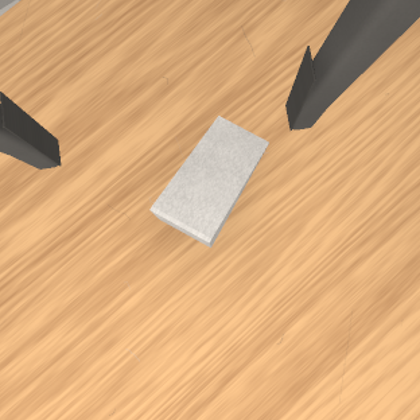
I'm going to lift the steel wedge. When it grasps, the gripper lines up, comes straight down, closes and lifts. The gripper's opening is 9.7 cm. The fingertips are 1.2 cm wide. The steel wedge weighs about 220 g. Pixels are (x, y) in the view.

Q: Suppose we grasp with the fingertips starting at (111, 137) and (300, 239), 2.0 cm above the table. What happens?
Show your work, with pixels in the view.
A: Way in: clear.
The fingers overlap it by 0.2 cm from their tips.
Width at the pads: 2.8 cm
Once gripped, the pads press on it head-on.
Weight: about 220 g
Center of mass: (206, 191), 0.4 cm horizontally from the middle of where it's gripped
The pads can hold that.
Answer: It's held firmly, and lifts cleanly.
